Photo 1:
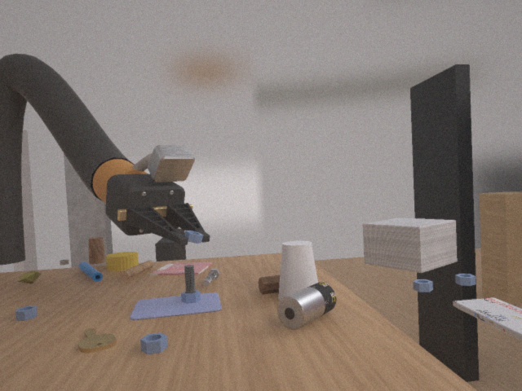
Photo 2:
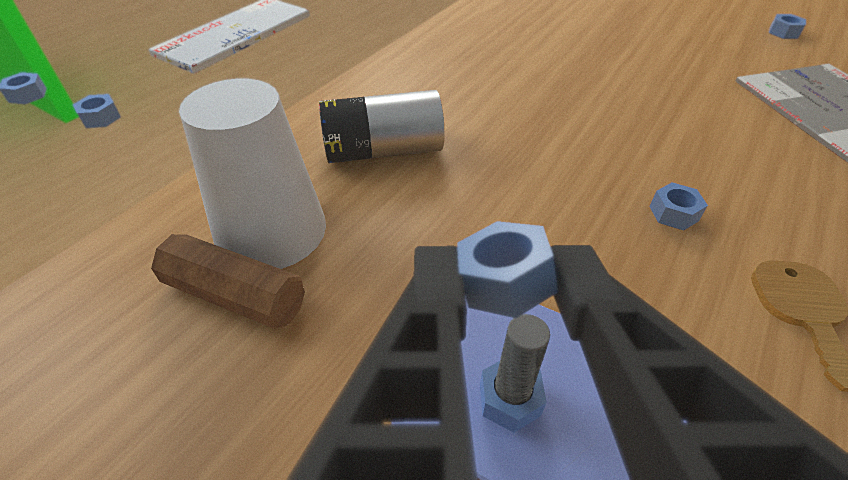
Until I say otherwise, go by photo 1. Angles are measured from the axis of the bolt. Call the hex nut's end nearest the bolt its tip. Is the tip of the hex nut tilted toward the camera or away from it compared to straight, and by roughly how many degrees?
Away from the camera, 4°
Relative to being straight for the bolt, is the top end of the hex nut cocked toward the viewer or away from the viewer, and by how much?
Toward the viewer, 4°
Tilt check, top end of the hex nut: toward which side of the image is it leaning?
Right
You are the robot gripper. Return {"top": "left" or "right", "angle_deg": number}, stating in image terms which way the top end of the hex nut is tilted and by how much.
{"top": "right", "angle_deg": 18}
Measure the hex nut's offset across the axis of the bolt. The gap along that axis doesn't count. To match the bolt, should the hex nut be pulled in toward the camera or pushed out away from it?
Pulled in
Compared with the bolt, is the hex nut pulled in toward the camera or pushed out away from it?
Pushed out
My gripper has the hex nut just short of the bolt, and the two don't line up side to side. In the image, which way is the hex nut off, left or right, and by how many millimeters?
Right, 4.6 mm
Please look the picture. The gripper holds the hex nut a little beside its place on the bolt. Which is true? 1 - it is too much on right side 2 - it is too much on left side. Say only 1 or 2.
1
